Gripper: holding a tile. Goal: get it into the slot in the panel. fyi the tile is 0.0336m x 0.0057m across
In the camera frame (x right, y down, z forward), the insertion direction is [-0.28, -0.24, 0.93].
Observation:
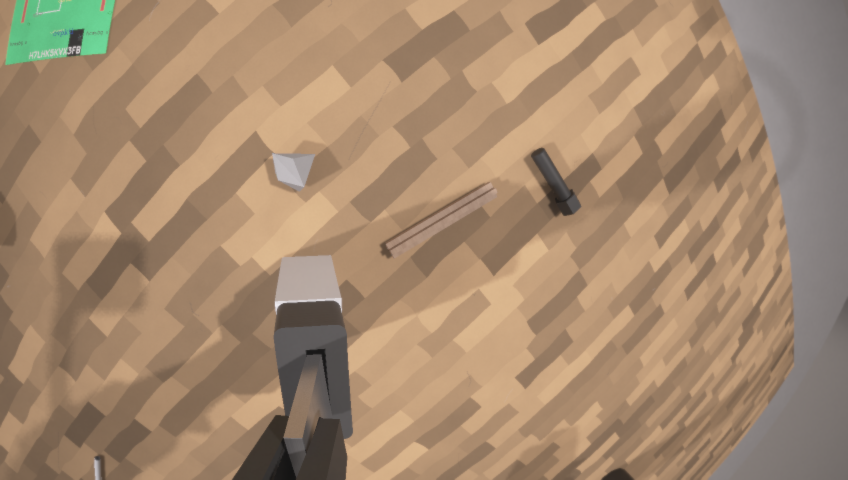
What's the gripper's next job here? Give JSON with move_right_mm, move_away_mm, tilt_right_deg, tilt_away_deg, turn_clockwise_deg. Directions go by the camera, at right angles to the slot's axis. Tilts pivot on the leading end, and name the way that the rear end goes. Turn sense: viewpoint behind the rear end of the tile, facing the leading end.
{"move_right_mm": -0.4, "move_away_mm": 0.5, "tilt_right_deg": 10, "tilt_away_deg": -1, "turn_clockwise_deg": 4}
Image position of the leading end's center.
(320, 389)
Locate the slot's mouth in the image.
(319, 387)
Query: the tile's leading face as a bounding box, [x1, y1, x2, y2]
[306, 354, 333, 421]
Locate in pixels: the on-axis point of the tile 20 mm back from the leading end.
(314, 421)
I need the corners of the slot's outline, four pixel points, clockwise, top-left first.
(305, 350), (325, 348), (331, 419), (313, 421)
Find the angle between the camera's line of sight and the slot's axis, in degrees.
34
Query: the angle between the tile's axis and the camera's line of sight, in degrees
37
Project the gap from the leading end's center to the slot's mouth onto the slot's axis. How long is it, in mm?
3 mm
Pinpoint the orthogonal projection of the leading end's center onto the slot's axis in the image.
(319, 390)
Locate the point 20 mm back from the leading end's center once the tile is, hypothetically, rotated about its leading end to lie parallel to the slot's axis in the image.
(324, 420)
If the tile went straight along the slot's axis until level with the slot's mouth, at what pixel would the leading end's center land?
(320, 385)
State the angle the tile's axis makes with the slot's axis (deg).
11
